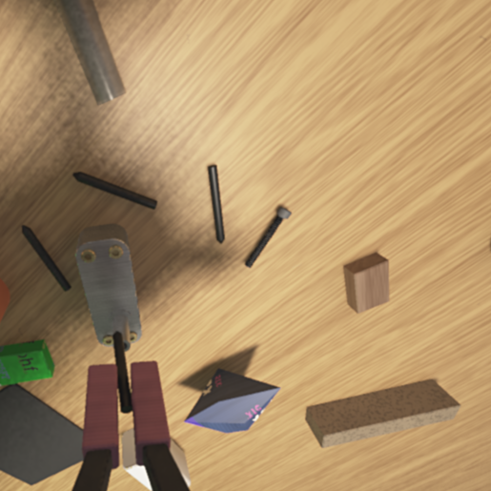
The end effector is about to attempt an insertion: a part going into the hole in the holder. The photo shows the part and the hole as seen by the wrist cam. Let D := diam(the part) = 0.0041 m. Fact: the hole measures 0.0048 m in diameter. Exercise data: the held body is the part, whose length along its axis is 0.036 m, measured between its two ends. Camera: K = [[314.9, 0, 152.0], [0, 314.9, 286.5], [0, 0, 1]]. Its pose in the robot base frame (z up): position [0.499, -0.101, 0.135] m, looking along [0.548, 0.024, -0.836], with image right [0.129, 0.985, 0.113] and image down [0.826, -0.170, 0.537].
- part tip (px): (116, 331)
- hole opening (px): (121, 346)
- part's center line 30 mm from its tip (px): (124, 393)
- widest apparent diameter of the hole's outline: 11 px
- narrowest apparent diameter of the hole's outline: 8 px
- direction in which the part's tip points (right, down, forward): [-0.18, -0.57, 0.80]
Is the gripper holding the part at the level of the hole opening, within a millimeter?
yes
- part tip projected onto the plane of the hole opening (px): (116, 331)
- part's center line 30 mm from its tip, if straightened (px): (118, 391)
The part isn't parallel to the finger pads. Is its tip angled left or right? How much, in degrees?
left, 4 degrees
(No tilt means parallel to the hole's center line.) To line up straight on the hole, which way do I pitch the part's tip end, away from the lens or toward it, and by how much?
Away from the lens, 2°
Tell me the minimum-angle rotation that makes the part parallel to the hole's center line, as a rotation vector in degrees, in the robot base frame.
[3, -3, 0]
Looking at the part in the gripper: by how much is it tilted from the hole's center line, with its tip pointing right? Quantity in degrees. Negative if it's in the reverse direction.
-4
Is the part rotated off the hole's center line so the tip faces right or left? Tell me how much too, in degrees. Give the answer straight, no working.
left, 4 degrees
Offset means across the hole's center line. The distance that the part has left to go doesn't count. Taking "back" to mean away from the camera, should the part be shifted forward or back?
back
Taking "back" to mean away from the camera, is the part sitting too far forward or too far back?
too far forward
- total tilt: 4 degrees
